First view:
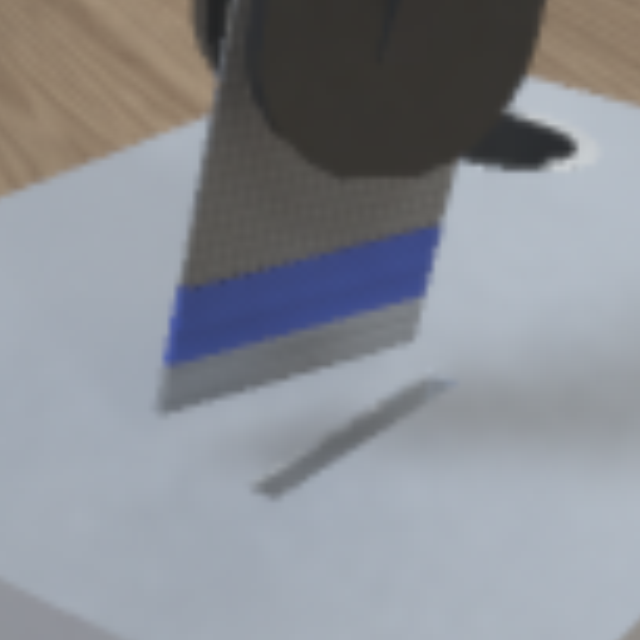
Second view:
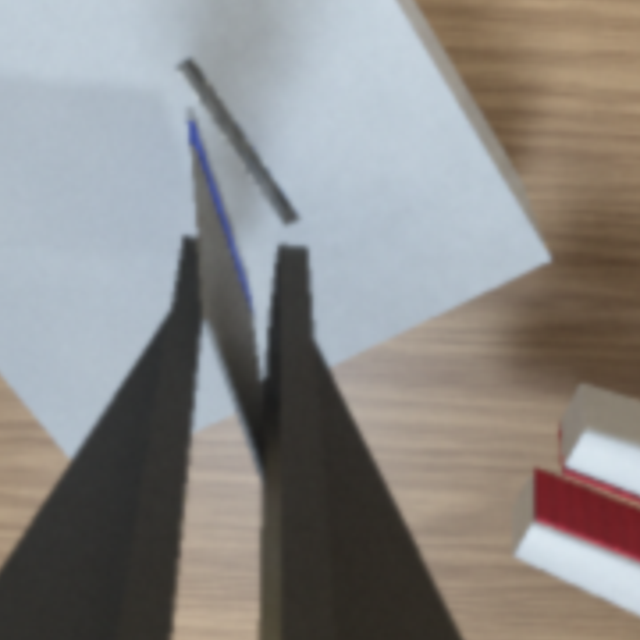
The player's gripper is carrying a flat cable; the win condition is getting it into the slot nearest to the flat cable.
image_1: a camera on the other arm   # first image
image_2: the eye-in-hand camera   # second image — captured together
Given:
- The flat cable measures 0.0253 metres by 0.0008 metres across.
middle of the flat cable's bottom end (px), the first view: (289, 374)
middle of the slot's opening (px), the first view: (357, 430)
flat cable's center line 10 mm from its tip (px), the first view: (315, 253)
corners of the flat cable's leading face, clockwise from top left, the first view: (157, 409), (403, 337), (411, 342), (164, 415)
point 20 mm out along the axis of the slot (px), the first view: (401, 175)
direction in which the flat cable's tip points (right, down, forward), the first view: [-0.11, 0.84, 0.53]
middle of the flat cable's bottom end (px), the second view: (218, 193)
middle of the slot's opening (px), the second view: (239, 144)
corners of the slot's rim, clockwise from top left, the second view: (176, 66), (190, 58), (299, 218), (285, 225)
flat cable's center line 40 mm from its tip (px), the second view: (240, 396)
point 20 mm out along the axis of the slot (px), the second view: (235, 226)
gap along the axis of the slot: 3.8 mm
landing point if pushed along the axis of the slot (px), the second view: (219, 178)
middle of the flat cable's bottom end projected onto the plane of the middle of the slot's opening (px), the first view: (282, 421)
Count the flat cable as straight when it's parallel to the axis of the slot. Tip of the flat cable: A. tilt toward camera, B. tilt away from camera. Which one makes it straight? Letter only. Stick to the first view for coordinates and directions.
A
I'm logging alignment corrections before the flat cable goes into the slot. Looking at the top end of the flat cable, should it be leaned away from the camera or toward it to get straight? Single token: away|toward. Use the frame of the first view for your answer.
away
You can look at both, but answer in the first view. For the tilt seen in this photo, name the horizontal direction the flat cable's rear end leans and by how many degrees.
Right, 3°
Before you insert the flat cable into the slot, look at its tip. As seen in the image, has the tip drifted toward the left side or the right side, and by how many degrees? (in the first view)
The left side, 3 degrees
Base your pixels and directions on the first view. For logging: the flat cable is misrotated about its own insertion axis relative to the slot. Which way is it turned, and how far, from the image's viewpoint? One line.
clockwise 15 degrees
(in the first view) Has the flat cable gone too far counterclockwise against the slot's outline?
No
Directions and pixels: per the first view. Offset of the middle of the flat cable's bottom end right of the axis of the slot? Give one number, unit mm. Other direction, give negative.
-5.6
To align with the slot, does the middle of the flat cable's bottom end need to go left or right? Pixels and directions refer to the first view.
right
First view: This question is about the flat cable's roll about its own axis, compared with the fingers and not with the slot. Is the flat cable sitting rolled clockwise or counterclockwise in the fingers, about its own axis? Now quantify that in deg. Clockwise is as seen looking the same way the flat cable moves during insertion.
counterclockwise, 21 degrees
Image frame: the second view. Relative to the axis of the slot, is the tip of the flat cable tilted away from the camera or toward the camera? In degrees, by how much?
away, 1 degree
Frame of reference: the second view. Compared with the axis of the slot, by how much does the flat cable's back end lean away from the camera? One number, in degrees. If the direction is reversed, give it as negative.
-1
